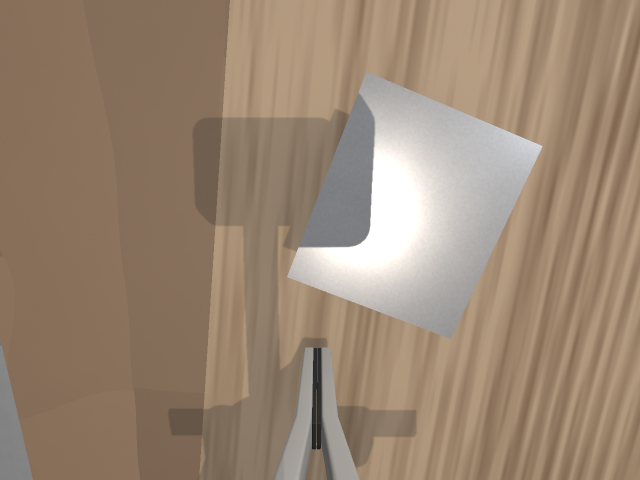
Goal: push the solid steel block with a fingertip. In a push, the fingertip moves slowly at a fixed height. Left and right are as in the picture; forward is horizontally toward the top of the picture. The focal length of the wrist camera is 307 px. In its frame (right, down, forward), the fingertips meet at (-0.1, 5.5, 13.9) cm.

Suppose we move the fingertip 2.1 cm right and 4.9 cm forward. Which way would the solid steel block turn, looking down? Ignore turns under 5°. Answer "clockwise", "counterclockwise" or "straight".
straight

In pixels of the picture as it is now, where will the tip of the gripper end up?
(366, 255)
